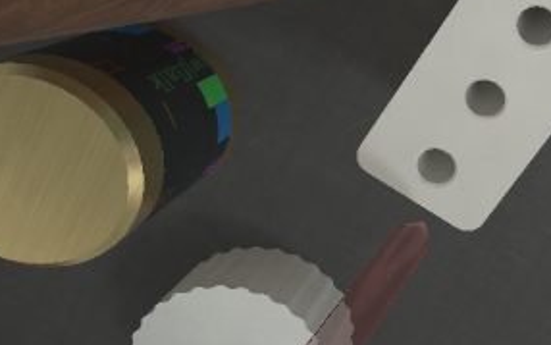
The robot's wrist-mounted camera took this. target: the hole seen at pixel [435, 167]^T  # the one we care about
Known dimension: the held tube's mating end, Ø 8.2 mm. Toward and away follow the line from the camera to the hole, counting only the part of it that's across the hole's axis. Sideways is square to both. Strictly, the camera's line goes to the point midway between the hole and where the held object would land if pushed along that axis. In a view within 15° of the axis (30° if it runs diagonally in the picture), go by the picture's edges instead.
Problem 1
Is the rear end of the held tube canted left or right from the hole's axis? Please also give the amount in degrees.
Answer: 5° left
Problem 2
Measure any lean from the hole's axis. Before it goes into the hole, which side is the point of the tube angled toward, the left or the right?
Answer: It's angled toward the right.
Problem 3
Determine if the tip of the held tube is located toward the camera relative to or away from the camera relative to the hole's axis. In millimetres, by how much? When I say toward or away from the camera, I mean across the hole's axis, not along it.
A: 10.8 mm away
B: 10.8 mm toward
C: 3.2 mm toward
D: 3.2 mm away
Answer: A
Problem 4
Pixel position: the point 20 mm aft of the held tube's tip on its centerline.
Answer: (386, 274)
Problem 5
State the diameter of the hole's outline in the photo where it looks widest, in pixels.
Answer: 39
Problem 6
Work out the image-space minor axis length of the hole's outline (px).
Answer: 34
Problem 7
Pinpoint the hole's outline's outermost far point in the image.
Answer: (427, 182)
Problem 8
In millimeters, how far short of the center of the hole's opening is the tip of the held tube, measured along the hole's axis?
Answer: 6.8 mm
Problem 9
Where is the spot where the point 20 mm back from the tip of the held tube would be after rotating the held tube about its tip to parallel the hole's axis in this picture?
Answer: (394, 276)
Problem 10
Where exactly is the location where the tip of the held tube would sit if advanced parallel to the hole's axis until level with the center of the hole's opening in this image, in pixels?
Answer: (429, 210)
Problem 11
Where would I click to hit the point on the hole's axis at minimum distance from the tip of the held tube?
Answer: (427, 181)
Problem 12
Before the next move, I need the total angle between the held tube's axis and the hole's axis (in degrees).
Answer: 5
